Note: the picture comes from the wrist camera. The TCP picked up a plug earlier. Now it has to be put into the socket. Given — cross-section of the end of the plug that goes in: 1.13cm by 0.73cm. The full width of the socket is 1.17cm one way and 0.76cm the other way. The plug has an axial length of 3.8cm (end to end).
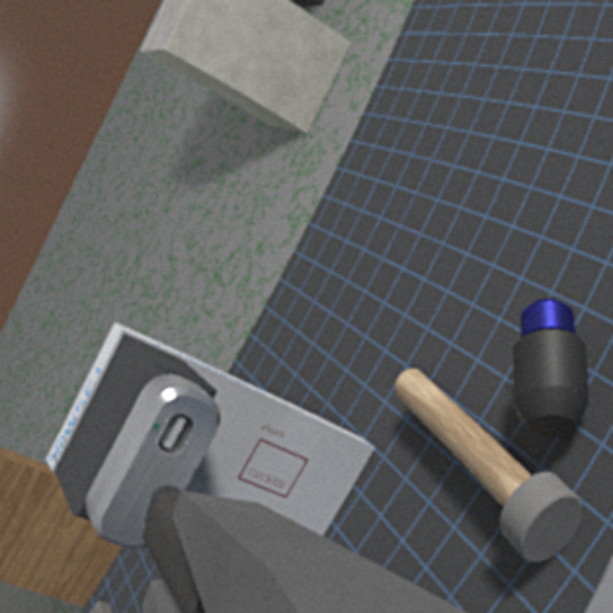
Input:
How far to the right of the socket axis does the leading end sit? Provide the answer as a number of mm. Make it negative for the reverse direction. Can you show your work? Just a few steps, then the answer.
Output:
Leading end at (163, 507), socket at (176, 434)
Gap along the axis ≈ 40.2 mm
Pushed straight in, it lands at (117, 437)
Its miss has a component of 58.7 px left
Scale that way ≈ 3.53 px/mm
Offset = 58.7 / 3.53 = 16.6 mm
=> -16.6

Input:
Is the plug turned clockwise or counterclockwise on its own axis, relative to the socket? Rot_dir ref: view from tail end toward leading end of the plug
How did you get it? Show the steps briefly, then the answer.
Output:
Across its leading end, its midline runs from (156, 530) to (170, 485)
Matched to the socket, that would run from (150, 529) to (175, 486)
So it's rolled about 13° counterclockwise
=> counterclockwise
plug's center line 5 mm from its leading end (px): (170, 518)
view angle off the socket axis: 30°
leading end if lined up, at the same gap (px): (232, 502)
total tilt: 0°
